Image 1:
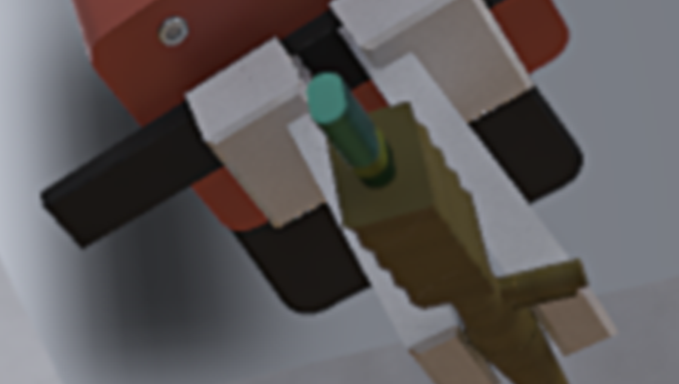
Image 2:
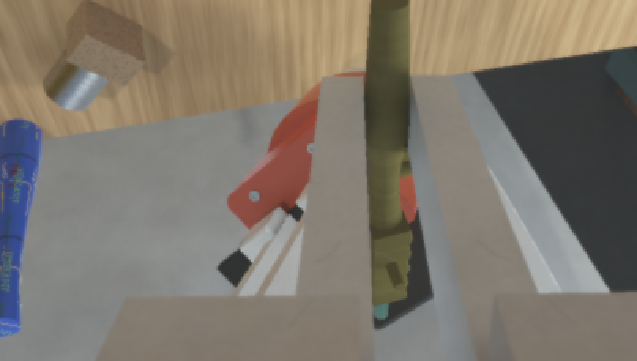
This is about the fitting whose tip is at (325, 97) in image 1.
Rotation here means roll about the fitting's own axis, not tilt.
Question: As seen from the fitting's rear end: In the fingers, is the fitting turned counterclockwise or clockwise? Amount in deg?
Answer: Counterclockwise, 16 degrees
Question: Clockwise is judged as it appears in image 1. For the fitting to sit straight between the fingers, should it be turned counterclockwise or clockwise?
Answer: Counterclockwise
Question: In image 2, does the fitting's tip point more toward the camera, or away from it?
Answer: Away
